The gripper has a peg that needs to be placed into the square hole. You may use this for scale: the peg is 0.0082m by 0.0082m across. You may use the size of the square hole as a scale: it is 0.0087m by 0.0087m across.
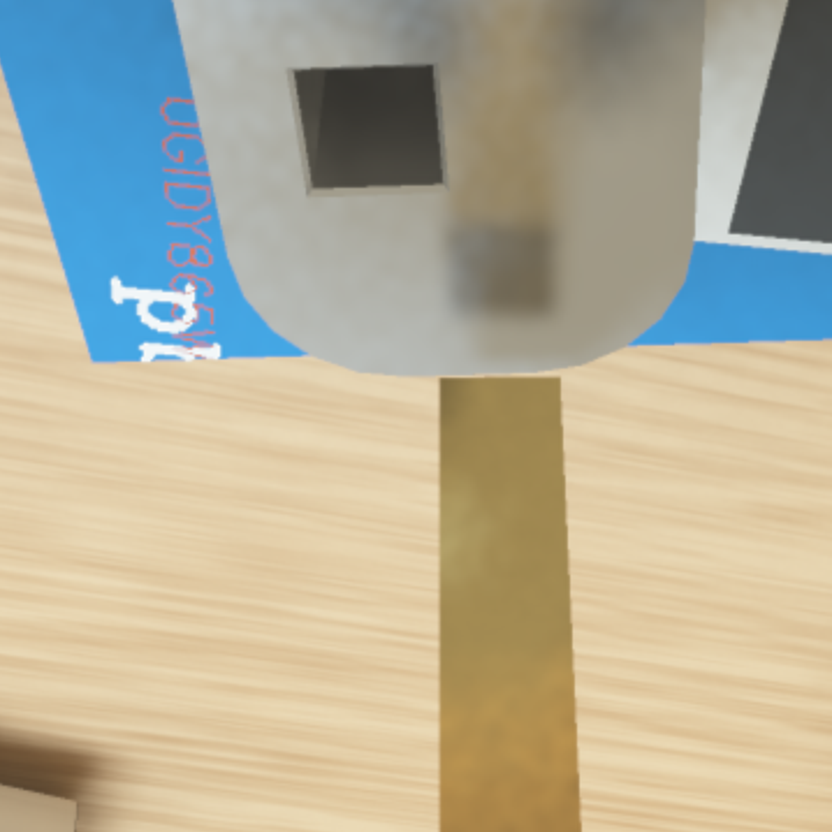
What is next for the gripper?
Swing the peg's back end 4.8° toward the viewer, pivoting on its leading end. Roll it 2.5° anticlockwise, as seen from its back end. Shift the peg 9.5 mm to the left and 16.6 mm toward the viewer. Then guide it straight in.
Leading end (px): (499, 416)
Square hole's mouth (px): (370, 132)
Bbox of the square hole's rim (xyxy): [292, 68, 443, 192]
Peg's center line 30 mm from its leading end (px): (508, 789)
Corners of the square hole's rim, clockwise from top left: (292, 73), (432, 68), (443, 188), (311, 192)
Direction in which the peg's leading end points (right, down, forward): [-0.02, -0.86, 0.51]
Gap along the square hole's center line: 7.7 mm
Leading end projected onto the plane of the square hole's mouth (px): (500, 341)
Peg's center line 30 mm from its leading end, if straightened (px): (495, 766)
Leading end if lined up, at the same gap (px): (363, 208)
